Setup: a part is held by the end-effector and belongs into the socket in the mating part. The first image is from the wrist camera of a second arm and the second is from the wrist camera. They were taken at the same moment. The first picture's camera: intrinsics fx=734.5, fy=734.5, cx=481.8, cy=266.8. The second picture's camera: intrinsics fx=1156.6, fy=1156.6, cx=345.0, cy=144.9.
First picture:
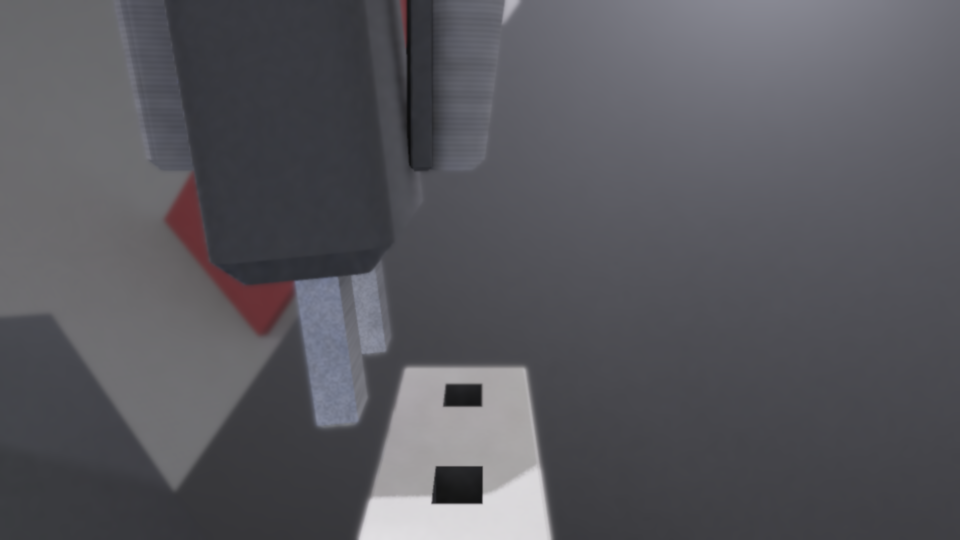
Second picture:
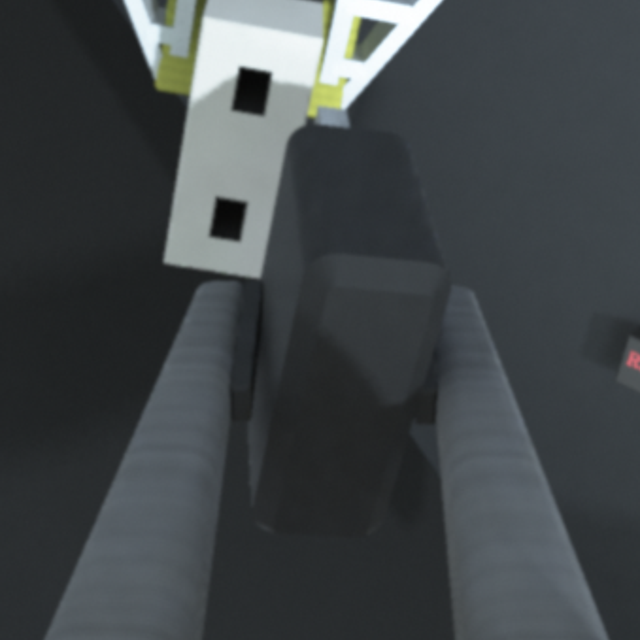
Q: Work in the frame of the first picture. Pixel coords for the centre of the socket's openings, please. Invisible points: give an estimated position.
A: x=461, y=433
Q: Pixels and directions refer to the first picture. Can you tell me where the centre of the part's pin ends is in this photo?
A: x=361, y=378
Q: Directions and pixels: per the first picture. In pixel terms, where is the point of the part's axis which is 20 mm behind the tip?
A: x=336, y=204
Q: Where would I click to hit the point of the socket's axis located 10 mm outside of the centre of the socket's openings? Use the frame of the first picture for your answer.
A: x=460, y=353
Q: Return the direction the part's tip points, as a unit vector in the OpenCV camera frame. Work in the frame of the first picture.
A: [0.10, 0.98, 0.19]
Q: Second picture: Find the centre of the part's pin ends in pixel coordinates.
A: x=313, y=190
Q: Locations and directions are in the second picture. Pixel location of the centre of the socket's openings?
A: x=239, y=157
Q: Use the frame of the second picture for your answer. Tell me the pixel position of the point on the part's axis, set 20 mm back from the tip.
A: x=325, y=270
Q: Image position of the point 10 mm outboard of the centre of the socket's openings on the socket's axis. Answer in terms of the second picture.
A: x=235, y=187
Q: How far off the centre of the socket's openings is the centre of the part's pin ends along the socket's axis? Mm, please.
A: 7 mm
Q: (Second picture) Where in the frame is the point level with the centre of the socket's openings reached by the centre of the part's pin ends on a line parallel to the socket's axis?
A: x=313, y=168
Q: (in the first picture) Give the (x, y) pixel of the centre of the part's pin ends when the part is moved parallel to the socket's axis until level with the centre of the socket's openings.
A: x=363, y=434
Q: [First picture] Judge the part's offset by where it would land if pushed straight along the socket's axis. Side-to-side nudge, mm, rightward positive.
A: 11 mm
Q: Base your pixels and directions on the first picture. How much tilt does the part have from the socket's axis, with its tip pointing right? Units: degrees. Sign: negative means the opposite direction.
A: 5.4
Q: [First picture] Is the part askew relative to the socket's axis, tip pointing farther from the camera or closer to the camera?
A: closer
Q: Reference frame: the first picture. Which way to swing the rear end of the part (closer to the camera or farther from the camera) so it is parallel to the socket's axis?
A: closer
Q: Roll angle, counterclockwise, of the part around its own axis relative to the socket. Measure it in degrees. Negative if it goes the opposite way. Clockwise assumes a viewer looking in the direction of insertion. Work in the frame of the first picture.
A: 0.7
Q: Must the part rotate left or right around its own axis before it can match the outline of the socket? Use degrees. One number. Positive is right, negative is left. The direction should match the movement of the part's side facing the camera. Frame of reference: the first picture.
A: -0.7
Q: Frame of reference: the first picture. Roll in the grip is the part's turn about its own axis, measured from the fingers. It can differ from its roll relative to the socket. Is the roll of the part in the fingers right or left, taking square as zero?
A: left
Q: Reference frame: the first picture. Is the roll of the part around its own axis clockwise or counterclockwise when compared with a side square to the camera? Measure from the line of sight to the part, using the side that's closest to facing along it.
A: clockwise
